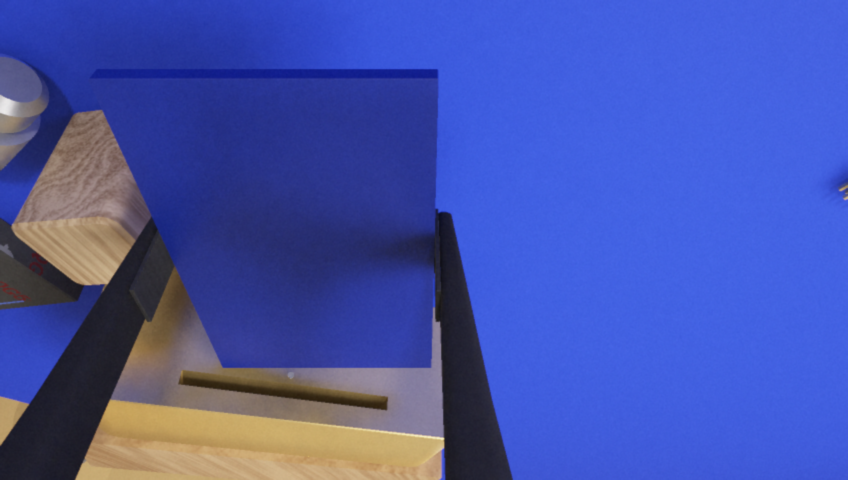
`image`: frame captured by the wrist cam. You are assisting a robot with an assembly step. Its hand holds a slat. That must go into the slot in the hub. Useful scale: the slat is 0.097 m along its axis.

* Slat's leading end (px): (328, 362)
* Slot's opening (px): (288, 390)
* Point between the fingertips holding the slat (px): (306, 224)
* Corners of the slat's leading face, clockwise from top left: (226, 357), (431, 357), (431, 368), (222, 368)
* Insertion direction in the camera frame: [-0.30, 0.54, 0.79]
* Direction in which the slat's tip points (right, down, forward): [0.00, 0.70, 0.71]
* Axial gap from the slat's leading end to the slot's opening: 11.2 mm
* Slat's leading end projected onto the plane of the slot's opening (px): (322, 375)
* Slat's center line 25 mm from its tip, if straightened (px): (343, 328)
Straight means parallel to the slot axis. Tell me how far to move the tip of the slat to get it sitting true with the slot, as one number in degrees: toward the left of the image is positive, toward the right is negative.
19°
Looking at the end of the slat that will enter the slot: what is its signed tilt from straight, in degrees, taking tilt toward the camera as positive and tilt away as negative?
6°
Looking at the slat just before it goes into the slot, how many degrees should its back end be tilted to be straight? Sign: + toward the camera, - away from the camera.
+6°
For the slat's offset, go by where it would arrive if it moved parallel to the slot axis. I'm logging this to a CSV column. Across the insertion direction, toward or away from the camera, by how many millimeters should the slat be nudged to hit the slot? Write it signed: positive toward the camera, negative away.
8.3
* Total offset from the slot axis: 11.7 mm
